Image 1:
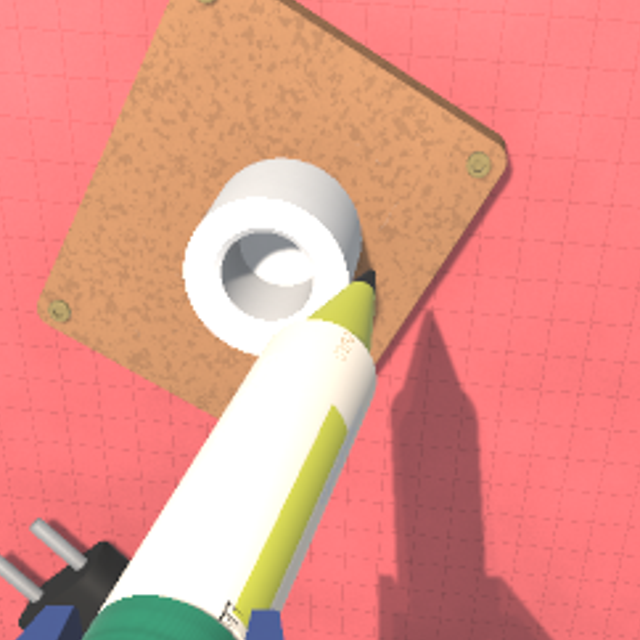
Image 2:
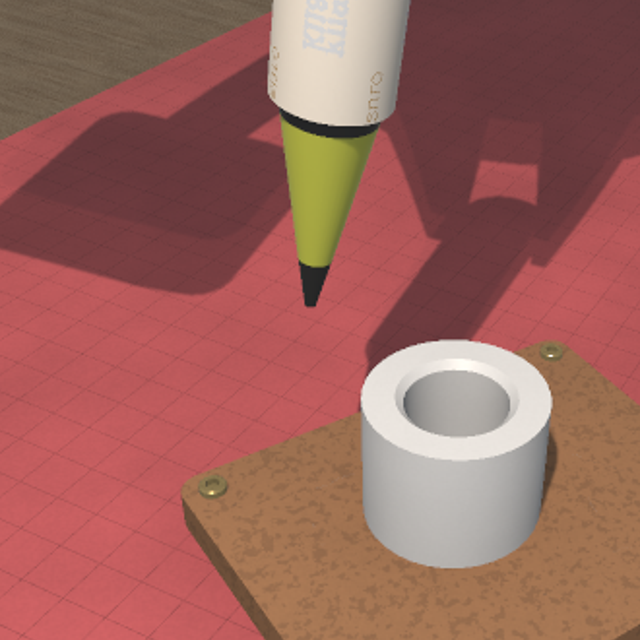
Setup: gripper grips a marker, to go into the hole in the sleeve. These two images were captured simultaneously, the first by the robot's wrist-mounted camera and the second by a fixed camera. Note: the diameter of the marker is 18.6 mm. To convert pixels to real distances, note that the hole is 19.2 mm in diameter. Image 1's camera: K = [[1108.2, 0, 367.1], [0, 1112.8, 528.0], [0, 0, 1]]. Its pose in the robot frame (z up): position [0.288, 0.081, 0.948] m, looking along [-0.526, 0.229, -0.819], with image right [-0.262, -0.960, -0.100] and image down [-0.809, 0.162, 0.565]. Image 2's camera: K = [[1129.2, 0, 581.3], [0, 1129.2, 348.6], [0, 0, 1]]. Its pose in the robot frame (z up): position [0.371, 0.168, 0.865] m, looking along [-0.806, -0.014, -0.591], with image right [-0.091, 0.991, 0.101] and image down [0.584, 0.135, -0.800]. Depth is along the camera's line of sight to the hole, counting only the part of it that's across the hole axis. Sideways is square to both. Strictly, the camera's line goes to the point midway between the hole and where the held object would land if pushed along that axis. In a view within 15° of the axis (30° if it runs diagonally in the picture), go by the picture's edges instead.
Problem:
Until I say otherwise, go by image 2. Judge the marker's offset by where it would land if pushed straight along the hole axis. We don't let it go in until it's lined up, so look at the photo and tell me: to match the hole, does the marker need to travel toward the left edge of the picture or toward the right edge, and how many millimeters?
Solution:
Toward the right edge, 25.0 mm
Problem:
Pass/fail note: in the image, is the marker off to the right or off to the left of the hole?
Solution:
Off to the left
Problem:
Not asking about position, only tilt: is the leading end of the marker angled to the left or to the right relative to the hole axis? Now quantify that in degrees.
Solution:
7° left
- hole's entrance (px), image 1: [265, 280]
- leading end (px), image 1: [371, 273]
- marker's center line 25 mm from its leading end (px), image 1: [339, 335]
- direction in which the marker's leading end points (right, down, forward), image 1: [0.22, -0.59, 0.78]
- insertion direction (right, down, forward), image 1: [0.10, -0.57, 0.82]
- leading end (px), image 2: [310, 304]
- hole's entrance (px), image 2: [457, 396]
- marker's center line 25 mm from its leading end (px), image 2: [324, 174]
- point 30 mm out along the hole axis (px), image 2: [464, 253]
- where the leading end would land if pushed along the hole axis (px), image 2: [314, 387]
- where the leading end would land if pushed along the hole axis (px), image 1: [380, 239]
